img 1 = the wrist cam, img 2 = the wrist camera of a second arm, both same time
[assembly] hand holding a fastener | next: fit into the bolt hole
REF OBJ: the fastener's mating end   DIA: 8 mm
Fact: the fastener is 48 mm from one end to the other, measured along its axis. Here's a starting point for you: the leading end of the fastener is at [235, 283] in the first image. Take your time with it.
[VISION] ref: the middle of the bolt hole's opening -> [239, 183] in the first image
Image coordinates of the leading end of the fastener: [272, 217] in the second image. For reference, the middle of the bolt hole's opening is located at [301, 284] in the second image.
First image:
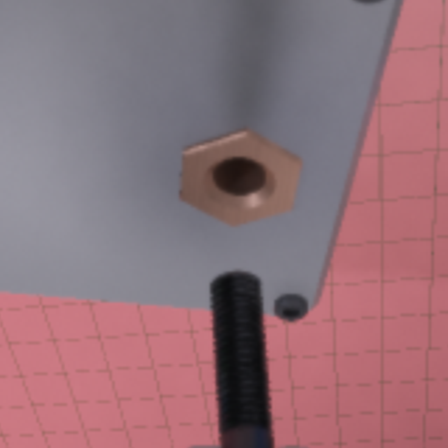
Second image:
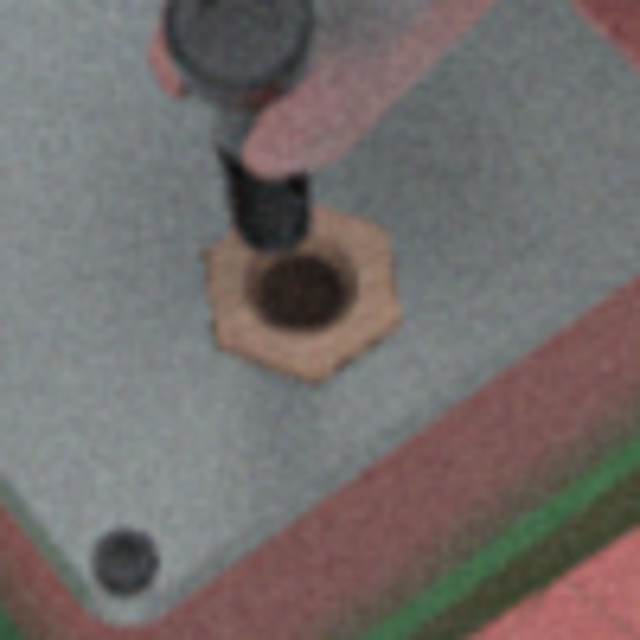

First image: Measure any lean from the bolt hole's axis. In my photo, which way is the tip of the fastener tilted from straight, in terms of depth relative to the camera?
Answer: Toward the camera

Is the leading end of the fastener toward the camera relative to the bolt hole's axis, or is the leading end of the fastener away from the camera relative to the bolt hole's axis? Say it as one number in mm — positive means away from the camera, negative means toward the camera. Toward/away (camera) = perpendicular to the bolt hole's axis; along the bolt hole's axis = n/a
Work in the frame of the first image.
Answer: +3.0

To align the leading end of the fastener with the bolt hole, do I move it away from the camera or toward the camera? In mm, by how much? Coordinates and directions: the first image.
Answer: toward, 3.0 mm

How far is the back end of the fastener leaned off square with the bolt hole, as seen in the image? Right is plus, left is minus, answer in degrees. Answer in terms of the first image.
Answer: 5°

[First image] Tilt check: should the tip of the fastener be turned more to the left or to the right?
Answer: right
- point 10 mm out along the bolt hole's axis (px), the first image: [237, 231]
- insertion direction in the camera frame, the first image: [0.04, -0.85, 0.52]
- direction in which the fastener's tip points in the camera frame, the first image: [-0.06, -0.91, 0.41]
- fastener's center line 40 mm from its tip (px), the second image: [244, 55]
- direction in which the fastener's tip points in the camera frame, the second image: [0.15, 0.41, 0.90]
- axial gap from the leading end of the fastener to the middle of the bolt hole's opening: 17.7 mm
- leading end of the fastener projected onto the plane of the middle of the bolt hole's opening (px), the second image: [279, 302]
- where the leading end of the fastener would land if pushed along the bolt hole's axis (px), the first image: [238, 196]

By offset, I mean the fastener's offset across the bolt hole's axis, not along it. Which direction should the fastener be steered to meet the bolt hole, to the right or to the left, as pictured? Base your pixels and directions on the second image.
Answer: It should be steered to the right.

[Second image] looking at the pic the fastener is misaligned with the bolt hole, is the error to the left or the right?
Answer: to the left
